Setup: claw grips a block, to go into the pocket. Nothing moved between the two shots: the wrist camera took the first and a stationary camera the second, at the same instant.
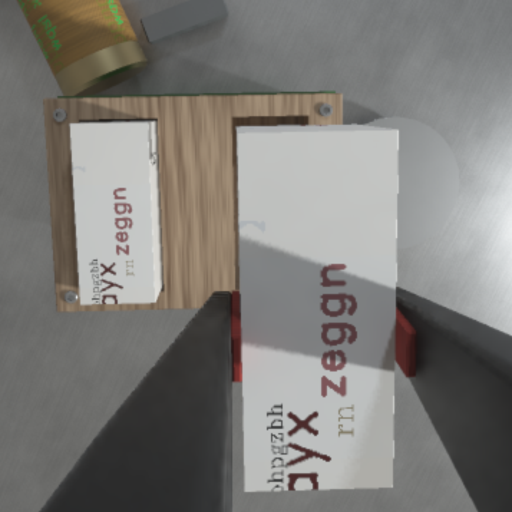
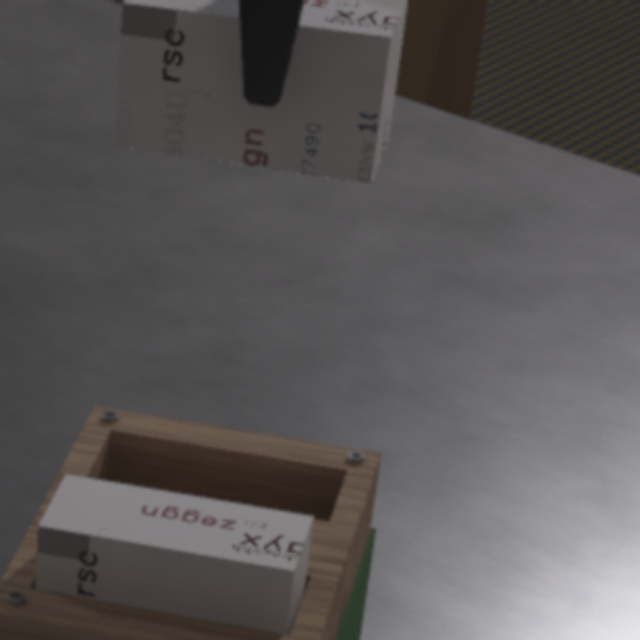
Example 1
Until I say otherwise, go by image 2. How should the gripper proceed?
It's lined up and straight, so guide it straight in.
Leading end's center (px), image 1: (297, 265)
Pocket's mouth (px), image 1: (271, 204)
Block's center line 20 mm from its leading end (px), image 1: (308, 294)
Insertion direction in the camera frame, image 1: [-0.02, -0.14, 0.99]
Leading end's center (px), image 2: (251, 144)
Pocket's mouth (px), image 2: (217, 474)
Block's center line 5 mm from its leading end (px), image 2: (253, 122)
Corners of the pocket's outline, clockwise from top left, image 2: (110, 430), (348, 469), (329, 522), (85, 480)
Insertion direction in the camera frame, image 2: [-0.02, 0.80, 0.59]
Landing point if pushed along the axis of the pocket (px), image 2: (218, 474)
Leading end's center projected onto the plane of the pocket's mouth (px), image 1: (272, 204)
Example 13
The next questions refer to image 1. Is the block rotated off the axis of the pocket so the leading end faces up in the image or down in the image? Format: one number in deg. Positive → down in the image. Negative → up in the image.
0
